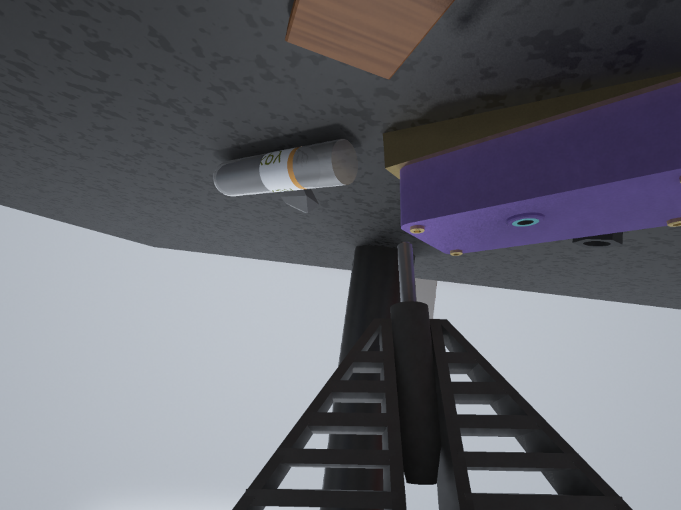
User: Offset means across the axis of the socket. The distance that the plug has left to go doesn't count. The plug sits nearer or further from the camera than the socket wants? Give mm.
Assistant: Nearer, 27.1 mm.
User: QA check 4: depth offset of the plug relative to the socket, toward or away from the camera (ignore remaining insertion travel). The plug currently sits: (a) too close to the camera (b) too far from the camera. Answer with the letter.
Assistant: a
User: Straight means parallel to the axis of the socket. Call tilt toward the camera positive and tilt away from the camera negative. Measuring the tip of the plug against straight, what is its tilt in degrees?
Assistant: -11°
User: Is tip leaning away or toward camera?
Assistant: away
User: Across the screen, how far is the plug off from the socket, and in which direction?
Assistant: 33.6 mm to the left
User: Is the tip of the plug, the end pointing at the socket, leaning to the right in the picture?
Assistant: No
